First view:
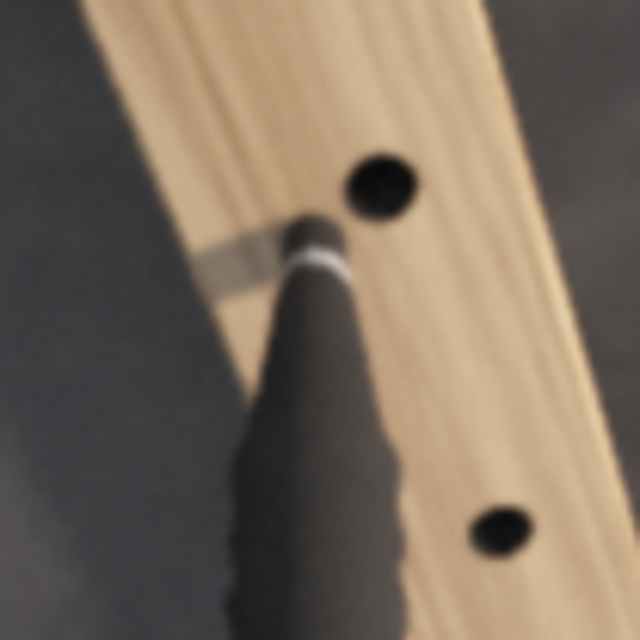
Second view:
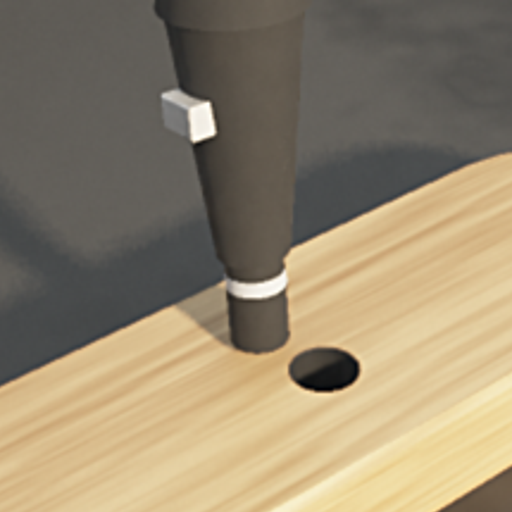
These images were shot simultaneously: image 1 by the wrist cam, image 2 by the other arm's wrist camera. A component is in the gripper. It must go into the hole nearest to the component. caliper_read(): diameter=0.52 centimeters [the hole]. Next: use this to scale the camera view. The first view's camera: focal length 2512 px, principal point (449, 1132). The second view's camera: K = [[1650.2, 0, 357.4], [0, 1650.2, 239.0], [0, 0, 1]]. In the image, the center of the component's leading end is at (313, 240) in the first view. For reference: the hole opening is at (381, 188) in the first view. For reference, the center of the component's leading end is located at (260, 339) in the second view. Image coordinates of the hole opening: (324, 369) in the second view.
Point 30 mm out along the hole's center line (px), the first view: (455, 453)
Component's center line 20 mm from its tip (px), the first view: (316, 412)
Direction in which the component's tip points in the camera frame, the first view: [-0.04, -0.78, 0.63]
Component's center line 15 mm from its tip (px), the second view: (246, 160)
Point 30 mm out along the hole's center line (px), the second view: (320, 5)
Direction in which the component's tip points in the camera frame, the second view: [0.04, 0.88, 0.47]
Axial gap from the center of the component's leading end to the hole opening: 0.4 mm
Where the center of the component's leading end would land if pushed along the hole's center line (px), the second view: (260, 343)
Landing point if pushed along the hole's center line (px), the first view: (313, 237)

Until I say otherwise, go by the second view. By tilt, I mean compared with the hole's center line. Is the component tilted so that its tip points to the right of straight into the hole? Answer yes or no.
yes

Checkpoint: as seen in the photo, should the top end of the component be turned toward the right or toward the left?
right

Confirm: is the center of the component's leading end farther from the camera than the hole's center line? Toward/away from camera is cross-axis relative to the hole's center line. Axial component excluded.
Yes

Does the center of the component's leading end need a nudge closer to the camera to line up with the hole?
Yes

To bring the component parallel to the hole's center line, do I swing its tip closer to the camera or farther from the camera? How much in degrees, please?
7° farther

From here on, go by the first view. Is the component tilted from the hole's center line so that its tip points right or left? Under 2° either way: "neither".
Right

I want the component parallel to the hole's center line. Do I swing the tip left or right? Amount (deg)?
7° left
